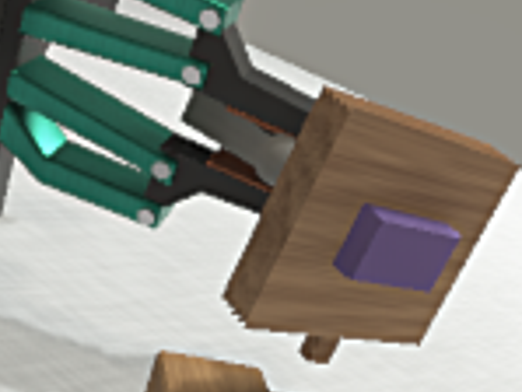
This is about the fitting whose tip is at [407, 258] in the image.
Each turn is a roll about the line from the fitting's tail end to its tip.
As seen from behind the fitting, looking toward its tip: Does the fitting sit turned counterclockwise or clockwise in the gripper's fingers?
counterclockwise
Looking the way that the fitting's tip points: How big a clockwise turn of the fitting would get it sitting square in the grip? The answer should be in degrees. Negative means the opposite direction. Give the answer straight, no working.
+10
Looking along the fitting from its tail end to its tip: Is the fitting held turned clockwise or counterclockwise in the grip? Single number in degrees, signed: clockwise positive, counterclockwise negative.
-10
